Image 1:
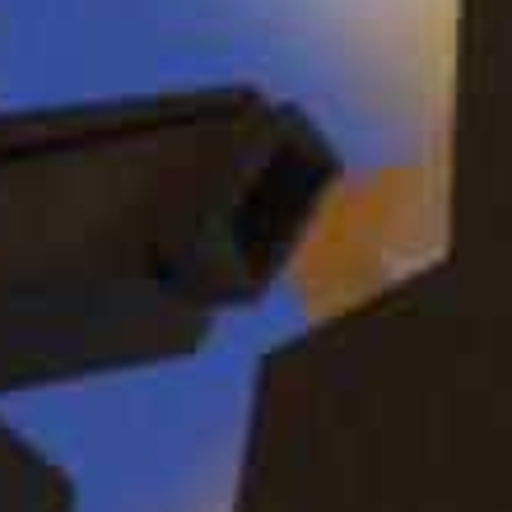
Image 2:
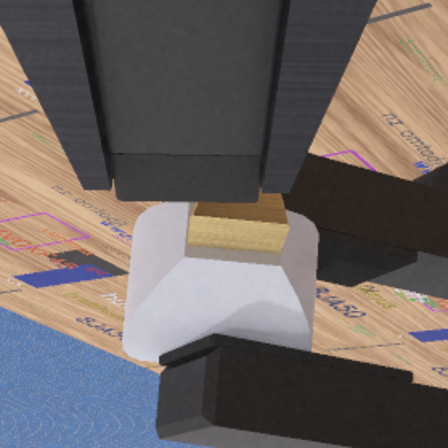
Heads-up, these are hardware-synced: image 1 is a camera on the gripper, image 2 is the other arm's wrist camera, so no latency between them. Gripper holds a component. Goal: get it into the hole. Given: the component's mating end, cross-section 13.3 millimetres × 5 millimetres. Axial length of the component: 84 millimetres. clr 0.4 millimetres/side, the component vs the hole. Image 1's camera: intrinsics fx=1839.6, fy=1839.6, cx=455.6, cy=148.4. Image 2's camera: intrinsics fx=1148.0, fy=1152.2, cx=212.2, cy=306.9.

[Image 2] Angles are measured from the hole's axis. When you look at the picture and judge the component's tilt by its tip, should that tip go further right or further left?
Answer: The tip should go further left.
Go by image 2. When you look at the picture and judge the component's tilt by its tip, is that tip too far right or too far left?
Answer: The tip is too far right.
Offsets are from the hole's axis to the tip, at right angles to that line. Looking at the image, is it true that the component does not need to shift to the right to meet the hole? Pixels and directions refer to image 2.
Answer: Yes
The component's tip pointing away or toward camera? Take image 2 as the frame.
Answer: toward
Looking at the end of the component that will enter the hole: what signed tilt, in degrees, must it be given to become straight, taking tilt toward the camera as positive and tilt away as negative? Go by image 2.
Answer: -2°
